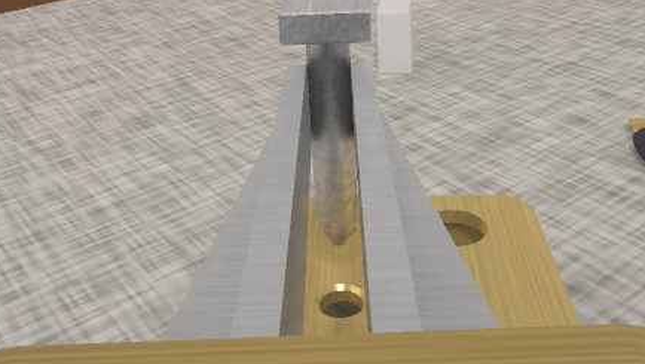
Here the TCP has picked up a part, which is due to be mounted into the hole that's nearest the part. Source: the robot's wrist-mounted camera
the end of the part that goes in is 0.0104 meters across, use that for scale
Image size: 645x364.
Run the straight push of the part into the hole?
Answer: No. Tilt the part's top 2.3° towards the camera, pivoting on its bottom. Move the part 7.1 mm towards the camera. Then slide it straight in.

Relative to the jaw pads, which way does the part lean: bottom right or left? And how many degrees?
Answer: 0.0°

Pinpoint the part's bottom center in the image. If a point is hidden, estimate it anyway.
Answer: (338, 241)

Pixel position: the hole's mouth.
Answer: (341, 300)

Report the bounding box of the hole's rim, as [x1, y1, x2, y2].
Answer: [319, 286, 362, 314]

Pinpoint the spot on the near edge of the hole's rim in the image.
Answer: (341, 314)

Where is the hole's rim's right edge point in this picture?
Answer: (362, 299)

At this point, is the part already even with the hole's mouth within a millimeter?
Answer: No

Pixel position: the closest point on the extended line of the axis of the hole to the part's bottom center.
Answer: (338, 258)

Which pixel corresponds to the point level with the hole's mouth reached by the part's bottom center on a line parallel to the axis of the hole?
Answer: (340, 282)
